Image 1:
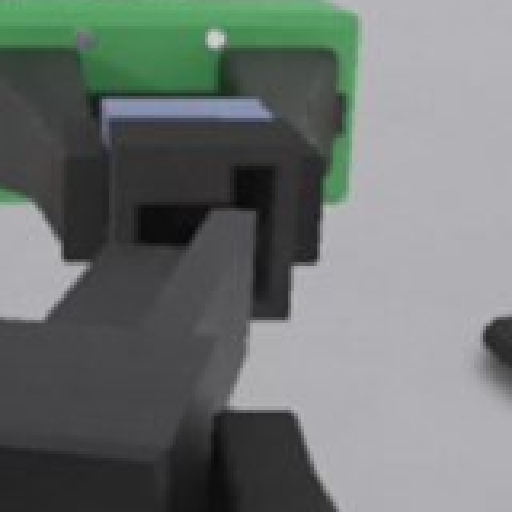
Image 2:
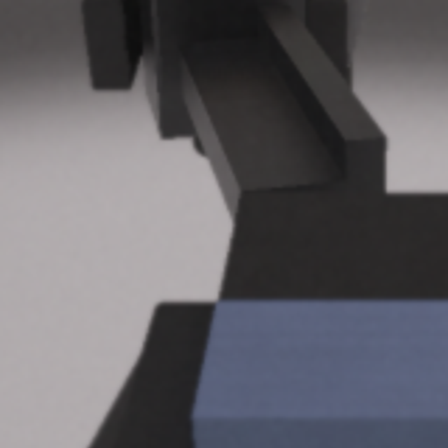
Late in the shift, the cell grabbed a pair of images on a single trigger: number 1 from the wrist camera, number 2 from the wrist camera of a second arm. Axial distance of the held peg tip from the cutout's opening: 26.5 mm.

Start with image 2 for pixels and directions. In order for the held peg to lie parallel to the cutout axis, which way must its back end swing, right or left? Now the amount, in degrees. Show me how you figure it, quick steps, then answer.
Tip at [315, 212]
50 mm back along its center line: [255, 101]
If it were straight, that would be at [323, 101]
The difference has a component of 67.9 px left
At about 5.37 px/mm, that's 67.9 / 5.37 = 12.6 mm
Its back end leans asin(12.6 / 50) = 15° that way, so its tip points right
=> 15 deg right
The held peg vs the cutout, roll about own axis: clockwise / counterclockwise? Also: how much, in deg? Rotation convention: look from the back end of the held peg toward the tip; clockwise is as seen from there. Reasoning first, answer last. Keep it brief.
Across its tip, its midline runs from [241, 220] to [386, 204]
Matched to the cutout, that would run from [241, 220] to [386, 204]
So it's rolled about 0°
=> 0 deg
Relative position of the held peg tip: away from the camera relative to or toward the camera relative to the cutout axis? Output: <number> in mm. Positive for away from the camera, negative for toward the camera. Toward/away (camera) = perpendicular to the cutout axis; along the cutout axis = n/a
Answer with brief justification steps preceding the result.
Tip at [315, 212], cutout at [361, 297]
Gap along the axis ≈ 26.5 mm
Pushed straight in, it lands at [308, 295]
Its miss has a component of 0.5 px toward the camera
Scale that way ≈ 6.61 px/mm
Offset = 0.5 / 6.61 = 0.1 mm
=> -0.1
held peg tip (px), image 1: [178, 278]
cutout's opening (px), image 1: [204, 235]
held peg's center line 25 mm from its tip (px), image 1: [148, 326]
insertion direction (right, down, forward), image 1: [0.03, -0.31, 0.95]
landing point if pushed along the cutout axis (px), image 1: [163, 237]
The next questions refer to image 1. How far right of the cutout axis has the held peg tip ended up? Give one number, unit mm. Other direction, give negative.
-7.0
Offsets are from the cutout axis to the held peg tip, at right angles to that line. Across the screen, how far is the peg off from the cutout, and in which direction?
7.0 mm to the left
